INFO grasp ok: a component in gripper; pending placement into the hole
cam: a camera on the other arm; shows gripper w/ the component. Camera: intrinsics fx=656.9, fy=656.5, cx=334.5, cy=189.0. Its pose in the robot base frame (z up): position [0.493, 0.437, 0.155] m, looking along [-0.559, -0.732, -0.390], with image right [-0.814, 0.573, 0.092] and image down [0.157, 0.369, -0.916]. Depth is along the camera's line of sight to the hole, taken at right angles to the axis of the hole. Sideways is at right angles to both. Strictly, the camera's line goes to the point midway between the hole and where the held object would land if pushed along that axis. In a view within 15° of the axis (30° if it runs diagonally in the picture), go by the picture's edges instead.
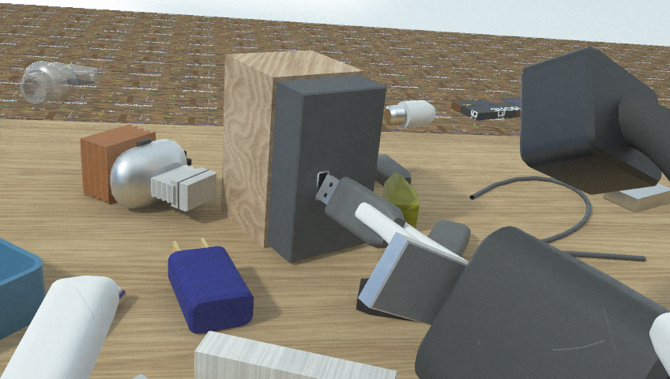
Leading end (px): (324, 186)
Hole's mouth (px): (322, 185)
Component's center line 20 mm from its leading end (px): (350, 204)
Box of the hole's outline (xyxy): [317, 172, 327, 198]
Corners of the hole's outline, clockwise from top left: (319, 173), (327, 172), (325, 196), (317, 198)
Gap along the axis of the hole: 1.6 mm
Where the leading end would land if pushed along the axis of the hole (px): (322, 185)

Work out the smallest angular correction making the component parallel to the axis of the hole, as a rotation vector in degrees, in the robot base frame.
[1, 0, 0]

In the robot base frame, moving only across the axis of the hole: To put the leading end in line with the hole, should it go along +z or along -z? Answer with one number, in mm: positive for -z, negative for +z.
0.1

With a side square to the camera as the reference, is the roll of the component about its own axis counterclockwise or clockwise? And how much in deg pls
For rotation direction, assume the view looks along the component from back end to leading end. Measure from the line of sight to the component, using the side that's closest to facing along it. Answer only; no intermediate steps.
Counterclockwise, 8 degrees

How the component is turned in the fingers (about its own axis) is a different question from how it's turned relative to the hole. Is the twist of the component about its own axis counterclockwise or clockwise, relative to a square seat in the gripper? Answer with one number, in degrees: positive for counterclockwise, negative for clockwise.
0

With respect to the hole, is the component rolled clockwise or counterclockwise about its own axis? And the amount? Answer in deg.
Clockwise, 28 degrees

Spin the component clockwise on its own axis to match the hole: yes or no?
No

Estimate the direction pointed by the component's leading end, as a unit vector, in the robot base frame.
[0.01, -1.00, 0.01]
